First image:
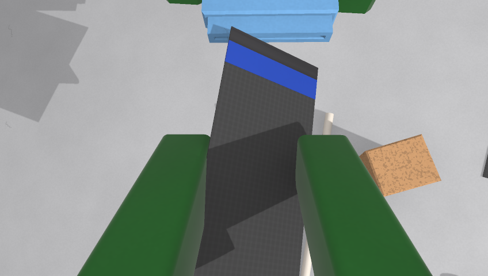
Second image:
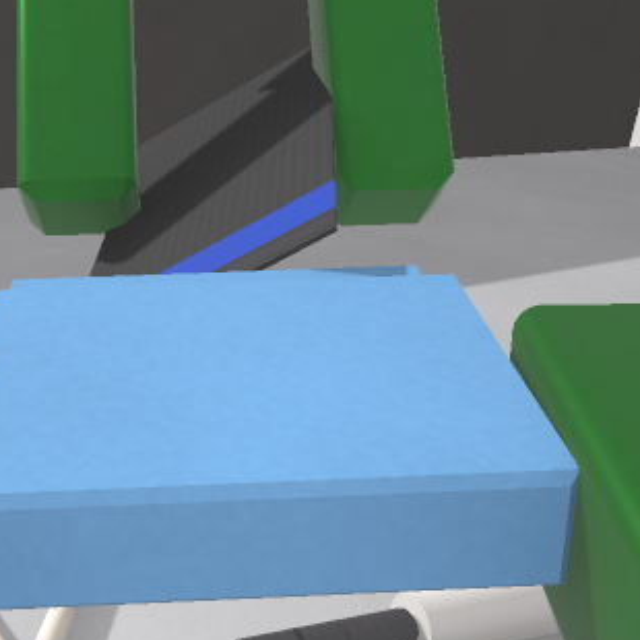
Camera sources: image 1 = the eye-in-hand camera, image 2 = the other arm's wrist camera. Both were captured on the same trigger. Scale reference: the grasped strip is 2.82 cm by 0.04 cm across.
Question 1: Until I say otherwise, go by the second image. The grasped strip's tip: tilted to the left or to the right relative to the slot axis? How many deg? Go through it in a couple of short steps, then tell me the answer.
Tip at [187, 306]
50 mm back along its center line: [227, 113]
If it were straight, that would be at [171, 140]
The difference has a component of 58.9 px to the right
At about 8.24 px/mm, that's 58.9 / 8.24 = 7.1 mm
Its tail end leans asin(7.1 / 50) = 8° that way, so its tip points to the left
Answer: left, 8 degrees
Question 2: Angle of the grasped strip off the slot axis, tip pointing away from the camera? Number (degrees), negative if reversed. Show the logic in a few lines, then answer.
Tip at [187, 306]
50 mm back along its center line: [227, 113]
If it were straight, that would be at [171, 140]
The difference has a component of 21.7 px nearer to the camera
At about 8.01 px/mm, that's 21.7 / 8.01 = 2.7 mm
Its tail end leans asin(2.7 / 50) = 3° that way, so its tip points further from the camera
Answer: 3
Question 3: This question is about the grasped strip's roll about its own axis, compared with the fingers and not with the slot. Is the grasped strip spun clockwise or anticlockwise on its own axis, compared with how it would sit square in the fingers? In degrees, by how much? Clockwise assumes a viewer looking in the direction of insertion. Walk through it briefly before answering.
Across its tip, its midline runs from [58, 374] to [328, 233]
Square in the fingers, that would run from [29, 302] to [349, 311]
So it's rolled about 31° clockwise
Answer: clockwise, 31 degrees
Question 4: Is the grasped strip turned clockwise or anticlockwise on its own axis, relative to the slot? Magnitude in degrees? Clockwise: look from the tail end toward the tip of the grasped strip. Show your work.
Across its tip, its midline runs from [58, 374] to [328, 233]
Matched to the slot, that would run from [29, 303] to [349, 310]
So it's rolled about 31° clockwise
Answer: clockwise, 31 degrees
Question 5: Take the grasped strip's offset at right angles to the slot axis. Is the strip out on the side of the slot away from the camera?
Yes
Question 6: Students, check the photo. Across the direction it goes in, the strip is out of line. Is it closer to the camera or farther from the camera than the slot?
Farther
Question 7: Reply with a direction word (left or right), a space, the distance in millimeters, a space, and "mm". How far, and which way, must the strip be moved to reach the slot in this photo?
right 2.4 mm
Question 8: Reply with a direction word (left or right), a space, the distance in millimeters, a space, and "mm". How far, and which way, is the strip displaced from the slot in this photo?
left 2.4 mm
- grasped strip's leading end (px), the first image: [277, 48]
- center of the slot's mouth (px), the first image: [269, 37]
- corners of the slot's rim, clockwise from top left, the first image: [215, 37], [323, 36], [322, 38], [216, 39]
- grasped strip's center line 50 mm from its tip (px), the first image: [251, 242]
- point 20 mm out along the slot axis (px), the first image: [270, 109]
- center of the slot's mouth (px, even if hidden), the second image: [215, 298]
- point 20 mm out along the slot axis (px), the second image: [203, 215]
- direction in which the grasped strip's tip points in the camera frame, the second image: [-0.09, 0.45, -0.89]
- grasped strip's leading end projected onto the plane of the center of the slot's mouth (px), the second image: [188, 318]
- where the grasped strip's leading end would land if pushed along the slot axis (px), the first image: [277, 41]
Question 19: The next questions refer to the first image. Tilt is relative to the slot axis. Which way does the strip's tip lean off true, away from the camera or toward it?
Away
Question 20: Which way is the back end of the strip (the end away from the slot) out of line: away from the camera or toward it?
Toward it
